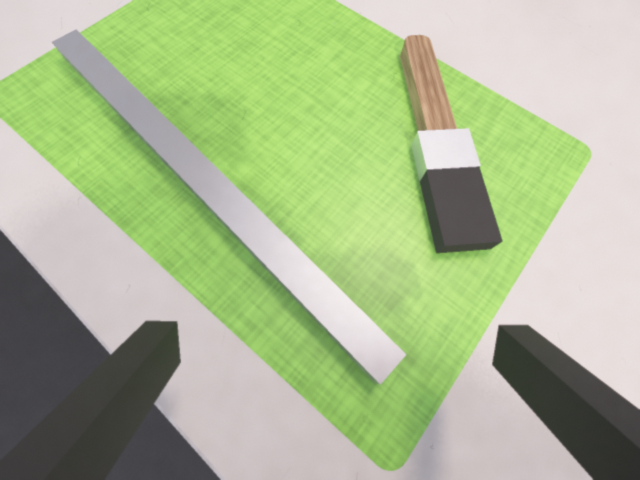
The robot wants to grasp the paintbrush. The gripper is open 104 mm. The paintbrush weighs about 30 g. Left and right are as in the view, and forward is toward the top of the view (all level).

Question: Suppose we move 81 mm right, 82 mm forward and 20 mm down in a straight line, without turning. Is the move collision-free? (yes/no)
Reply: yes
